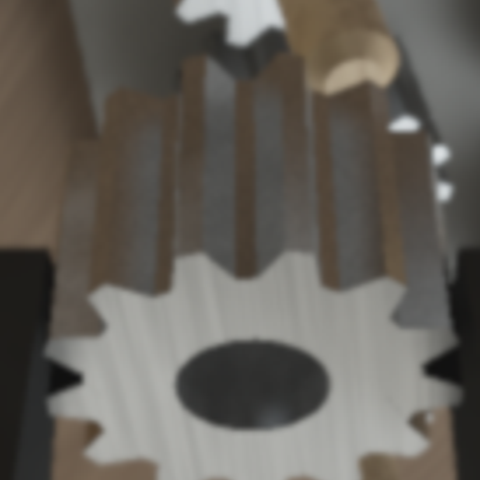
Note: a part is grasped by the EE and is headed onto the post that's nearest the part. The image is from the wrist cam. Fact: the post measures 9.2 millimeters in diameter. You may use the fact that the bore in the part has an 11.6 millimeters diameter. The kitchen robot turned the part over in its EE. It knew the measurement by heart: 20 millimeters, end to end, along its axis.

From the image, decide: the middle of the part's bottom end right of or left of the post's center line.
left
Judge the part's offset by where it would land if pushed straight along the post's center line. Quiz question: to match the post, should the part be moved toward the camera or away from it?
Away from it
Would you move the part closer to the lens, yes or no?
No
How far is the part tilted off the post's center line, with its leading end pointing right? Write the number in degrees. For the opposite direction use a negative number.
+10
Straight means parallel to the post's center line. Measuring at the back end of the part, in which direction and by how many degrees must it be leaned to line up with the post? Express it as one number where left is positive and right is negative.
-10°
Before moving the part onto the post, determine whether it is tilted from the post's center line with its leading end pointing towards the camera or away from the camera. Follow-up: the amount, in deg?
3 degrees away
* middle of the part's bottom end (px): [250, 188]
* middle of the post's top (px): [354, 81]
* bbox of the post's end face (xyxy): [325, 60, 382, 102]
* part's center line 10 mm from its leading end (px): [251, 284]
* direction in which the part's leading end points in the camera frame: [0.00, -0.68, 0.74]
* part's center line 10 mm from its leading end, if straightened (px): [275, 282]
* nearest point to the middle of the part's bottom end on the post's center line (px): [392, 189]
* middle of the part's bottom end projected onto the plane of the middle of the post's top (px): [221, 78]
